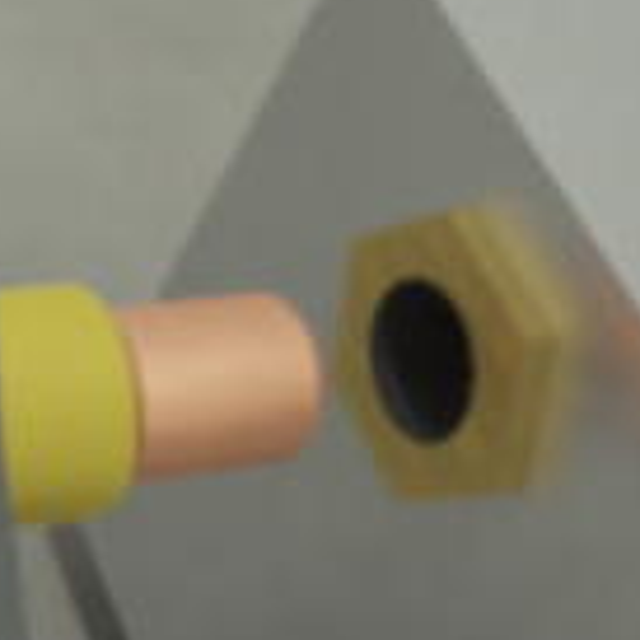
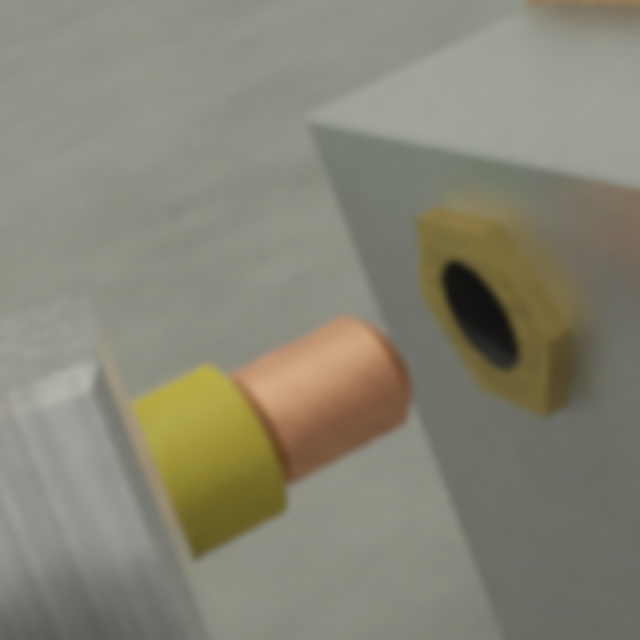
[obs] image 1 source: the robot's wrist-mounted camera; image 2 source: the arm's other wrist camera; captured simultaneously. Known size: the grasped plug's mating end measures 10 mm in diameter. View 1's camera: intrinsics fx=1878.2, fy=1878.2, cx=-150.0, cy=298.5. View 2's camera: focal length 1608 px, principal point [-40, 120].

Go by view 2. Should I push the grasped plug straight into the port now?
Yes. It's lined up and straight, so guide it straight in.
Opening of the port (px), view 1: [420, 360]
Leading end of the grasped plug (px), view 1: [290, 376]
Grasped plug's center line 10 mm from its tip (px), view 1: [141, 393]
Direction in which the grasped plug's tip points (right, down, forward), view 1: [0.94, -0.09, 0.34]
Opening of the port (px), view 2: [479, 315]
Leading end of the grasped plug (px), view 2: [387, 363]
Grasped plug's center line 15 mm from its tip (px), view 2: [232, 444]
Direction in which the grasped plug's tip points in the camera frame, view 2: [0.89, -0.41, 0.19]
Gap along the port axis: 9.3 mm
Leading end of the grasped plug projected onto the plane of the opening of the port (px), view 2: [479, 314]
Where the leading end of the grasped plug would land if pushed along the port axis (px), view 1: [421, 361]
